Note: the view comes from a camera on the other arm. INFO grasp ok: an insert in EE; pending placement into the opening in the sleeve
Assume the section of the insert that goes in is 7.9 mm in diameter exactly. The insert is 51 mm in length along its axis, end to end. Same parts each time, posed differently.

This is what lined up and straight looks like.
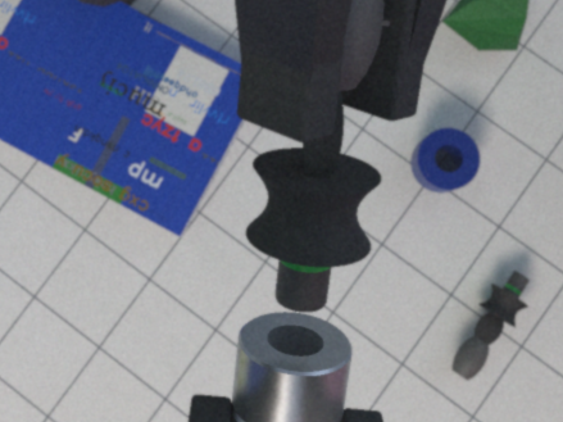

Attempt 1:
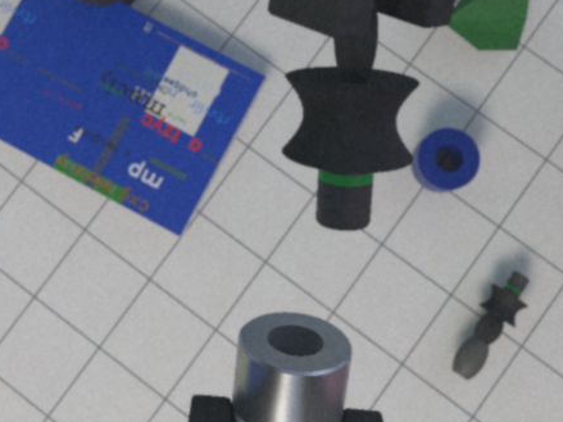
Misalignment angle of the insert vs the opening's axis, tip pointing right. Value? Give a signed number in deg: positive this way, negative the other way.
+4
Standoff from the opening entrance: 20.8 mm

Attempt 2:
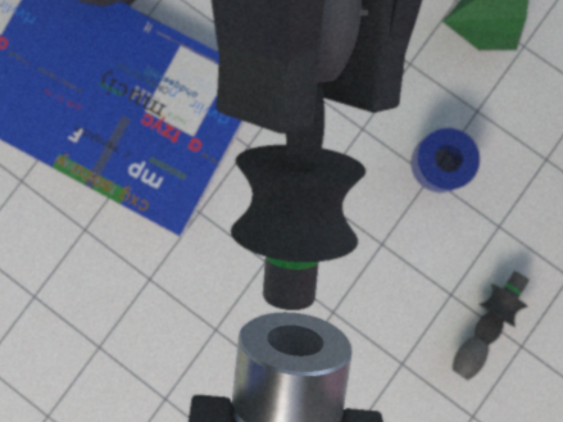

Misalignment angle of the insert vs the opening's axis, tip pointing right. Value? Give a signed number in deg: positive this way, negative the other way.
+2
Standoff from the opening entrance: 8.0 mm

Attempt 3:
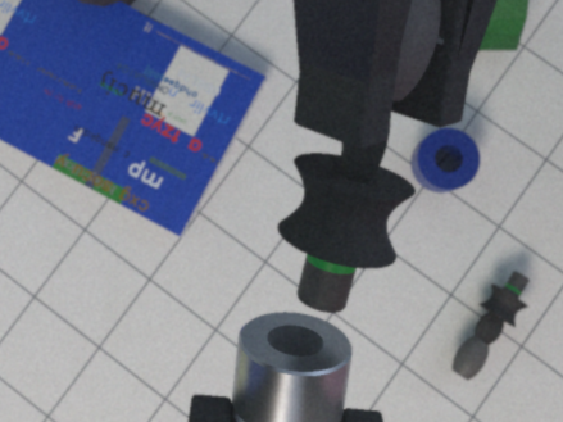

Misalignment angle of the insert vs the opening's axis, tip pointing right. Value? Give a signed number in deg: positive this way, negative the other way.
-7
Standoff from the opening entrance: 5.3 mm

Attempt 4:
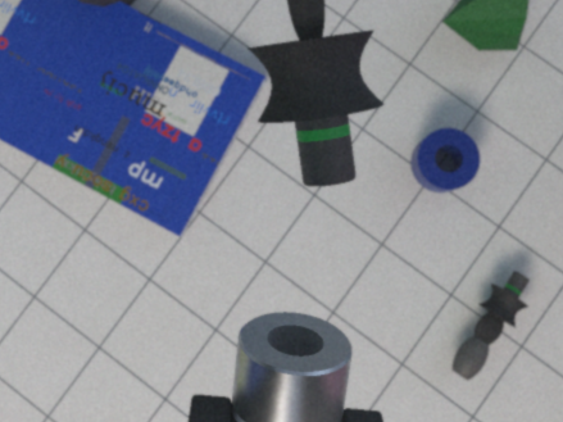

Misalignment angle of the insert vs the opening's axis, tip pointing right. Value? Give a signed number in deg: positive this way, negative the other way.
+15
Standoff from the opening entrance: 25.3 mm

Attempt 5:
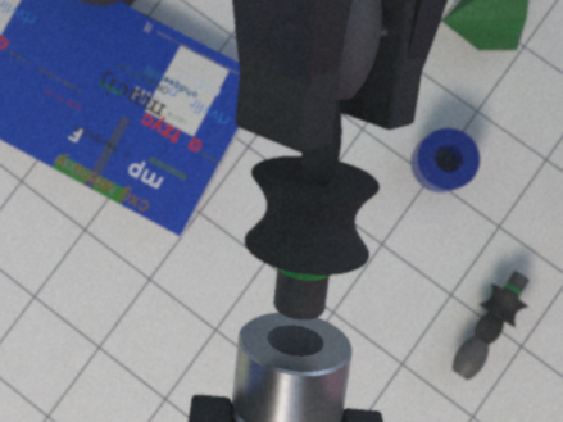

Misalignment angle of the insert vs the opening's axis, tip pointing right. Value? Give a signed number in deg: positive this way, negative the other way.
0
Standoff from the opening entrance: 5.6 mm
